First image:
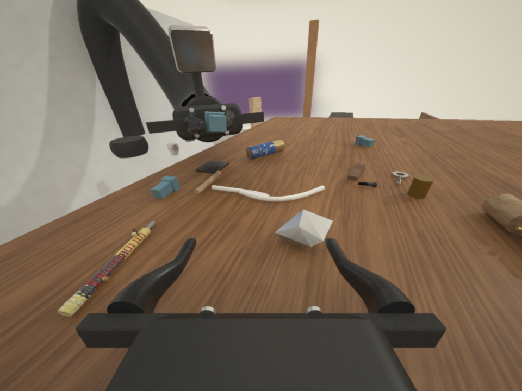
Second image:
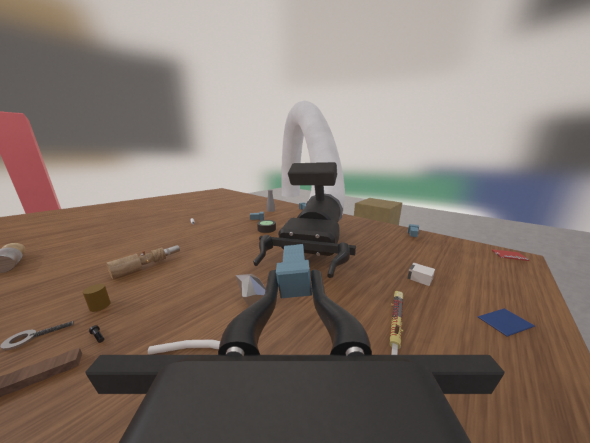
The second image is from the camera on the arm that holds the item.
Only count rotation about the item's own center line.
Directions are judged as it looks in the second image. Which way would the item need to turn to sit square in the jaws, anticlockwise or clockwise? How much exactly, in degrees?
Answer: Clockwise, 7 degrees

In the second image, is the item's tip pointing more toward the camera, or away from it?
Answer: Away

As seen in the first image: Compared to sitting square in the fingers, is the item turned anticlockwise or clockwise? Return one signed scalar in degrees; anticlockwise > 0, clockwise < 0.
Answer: -7
